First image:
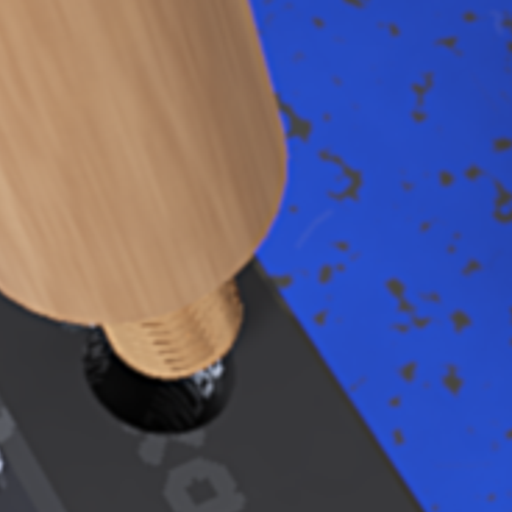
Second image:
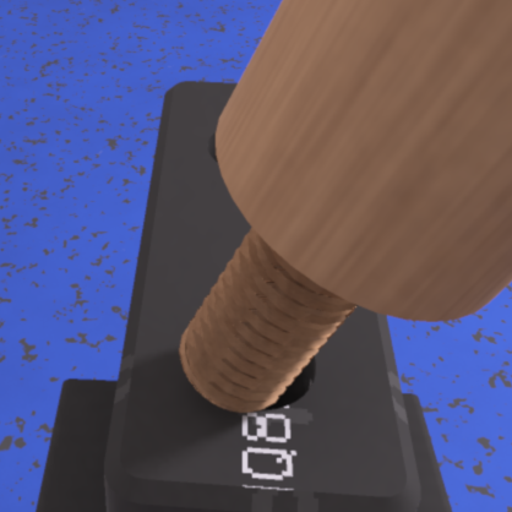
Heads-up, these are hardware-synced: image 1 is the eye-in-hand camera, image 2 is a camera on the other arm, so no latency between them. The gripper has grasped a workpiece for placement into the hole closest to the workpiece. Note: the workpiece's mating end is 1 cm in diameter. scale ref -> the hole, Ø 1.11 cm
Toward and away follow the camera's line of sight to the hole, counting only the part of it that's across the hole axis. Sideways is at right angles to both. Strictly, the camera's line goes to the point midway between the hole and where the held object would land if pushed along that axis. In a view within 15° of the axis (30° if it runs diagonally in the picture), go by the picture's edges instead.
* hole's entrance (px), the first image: (159, 365)
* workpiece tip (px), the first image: (174, 317)
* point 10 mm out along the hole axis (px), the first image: (187, 300)
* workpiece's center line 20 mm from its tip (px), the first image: (124, 192)
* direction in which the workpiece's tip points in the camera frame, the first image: [0.32, 0.45, 0.84]
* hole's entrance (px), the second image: (253, 360)
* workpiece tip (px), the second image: (230, 363)
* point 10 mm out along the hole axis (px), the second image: (262, 278)
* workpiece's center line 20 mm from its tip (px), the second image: (342, 214)
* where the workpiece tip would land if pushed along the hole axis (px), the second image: (229, 378)
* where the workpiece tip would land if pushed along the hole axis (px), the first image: (168, 329)
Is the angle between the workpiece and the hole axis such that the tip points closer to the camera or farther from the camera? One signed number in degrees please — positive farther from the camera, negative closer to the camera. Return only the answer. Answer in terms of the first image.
12
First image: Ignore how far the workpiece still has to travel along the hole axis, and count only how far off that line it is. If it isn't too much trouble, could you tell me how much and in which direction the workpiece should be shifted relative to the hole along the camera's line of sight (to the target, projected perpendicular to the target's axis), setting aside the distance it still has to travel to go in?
3.1 mm toward the camera
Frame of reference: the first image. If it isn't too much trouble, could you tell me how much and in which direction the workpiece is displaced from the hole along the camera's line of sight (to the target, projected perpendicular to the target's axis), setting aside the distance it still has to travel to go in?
3.1 mm away from the camera
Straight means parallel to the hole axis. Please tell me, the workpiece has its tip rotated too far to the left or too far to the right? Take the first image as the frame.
Too far to the right.
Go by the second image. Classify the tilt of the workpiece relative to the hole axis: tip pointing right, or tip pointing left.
left
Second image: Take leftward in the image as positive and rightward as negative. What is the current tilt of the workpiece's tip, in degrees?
20°
